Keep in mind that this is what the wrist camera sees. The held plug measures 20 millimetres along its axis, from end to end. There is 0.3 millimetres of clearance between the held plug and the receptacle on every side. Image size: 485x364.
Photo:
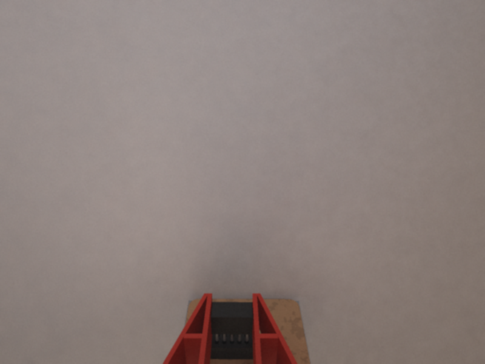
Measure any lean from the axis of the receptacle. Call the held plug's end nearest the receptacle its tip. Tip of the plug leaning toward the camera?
No
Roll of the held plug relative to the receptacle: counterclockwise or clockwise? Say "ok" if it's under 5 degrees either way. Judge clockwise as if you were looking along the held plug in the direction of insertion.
ok
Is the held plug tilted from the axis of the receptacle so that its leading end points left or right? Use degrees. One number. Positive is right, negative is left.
0
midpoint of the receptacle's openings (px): (231, 338)
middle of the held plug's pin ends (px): (232, 336)
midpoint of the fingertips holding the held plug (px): (232, 306)
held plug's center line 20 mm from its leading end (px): (232, 309)
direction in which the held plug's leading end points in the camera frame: [-0.02, 0.85, 0.52]
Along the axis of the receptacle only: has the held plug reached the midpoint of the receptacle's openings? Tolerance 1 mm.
yes
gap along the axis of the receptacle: 0.04 cm
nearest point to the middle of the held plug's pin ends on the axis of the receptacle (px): (231, 338)
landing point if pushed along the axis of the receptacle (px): (232, 337)
